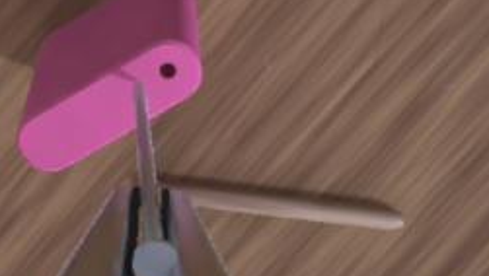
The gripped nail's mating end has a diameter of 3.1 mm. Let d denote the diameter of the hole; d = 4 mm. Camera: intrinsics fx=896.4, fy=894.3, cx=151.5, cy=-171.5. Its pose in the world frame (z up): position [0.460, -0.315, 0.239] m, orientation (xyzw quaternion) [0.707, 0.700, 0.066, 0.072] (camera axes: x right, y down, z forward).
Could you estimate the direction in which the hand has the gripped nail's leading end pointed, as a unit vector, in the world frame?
[0.12, -0.06, -0.99]
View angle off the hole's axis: 26.3°
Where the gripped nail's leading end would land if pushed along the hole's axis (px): (137, 81)
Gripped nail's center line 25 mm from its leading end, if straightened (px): (135, 139)
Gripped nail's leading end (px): (137, 81)

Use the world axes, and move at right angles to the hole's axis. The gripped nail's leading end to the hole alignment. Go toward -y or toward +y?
+y

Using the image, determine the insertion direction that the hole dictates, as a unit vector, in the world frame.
[0.00, 0.00, -1.00]
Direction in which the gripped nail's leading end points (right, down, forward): [-0.05, -0.07, 1.00]
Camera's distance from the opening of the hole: 21.3 cm
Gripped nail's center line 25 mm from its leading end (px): (142, 125)
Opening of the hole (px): (167, 70)

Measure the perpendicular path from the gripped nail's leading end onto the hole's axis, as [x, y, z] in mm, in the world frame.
[-2.6, 6.9, 0.0]

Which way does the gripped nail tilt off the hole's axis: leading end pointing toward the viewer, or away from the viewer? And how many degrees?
Away, 7.3°

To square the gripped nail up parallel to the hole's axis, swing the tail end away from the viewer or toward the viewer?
Away

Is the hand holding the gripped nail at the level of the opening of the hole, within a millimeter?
Yes

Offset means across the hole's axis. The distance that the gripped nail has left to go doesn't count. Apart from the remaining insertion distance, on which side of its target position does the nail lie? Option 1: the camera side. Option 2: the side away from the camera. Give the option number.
2

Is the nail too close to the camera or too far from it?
Too far
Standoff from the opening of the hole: 0 mm

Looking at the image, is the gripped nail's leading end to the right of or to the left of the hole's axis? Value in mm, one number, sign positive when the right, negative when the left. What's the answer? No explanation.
-7

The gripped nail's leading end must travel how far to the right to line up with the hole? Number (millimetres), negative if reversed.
7
